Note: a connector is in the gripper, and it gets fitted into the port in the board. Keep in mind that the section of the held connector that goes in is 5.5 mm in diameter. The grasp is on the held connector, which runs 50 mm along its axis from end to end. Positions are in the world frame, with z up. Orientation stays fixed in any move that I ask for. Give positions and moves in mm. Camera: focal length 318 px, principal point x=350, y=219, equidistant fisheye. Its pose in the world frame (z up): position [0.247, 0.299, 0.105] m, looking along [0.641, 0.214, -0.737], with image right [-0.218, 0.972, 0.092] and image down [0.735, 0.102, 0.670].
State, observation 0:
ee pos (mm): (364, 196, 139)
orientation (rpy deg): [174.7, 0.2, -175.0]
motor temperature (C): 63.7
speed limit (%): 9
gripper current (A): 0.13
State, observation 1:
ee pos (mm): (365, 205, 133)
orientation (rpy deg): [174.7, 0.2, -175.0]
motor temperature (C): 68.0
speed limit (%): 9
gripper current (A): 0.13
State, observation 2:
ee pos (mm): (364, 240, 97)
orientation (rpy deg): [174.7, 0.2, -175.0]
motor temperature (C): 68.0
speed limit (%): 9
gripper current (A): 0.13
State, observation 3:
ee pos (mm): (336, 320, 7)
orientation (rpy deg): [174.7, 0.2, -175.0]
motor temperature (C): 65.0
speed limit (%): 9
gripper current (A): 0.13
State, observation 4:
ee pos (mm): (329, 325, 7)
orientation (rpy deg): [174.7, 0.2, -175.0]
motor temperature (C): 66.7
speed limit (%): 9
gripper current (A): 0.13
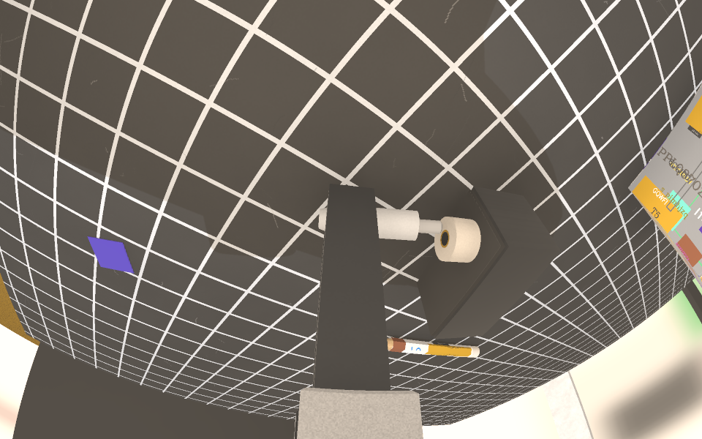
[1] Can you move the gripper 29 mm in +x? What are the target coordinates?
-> (358, 325, 7)
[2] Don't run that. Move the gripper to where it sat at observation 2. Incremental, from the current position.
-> (35, -85, 90)
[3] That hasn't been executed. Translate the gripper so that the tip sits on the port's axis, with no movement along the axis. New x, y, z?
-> (333, 325, 9)
